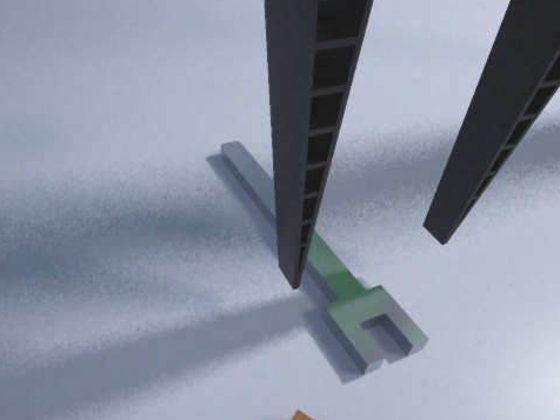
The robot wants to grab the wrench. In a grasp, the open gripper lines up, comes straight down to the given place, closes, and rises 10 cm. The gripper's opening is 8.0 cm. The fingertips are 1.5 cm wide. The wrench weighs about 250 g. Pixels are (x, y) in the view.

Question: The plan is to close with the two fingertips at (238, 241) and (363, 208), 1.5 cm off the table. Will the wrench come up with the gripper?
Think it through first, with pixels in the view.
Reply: Way in: clear.
Between the pads: nothing. They close 0.5 cm short of it.
Answer: No.
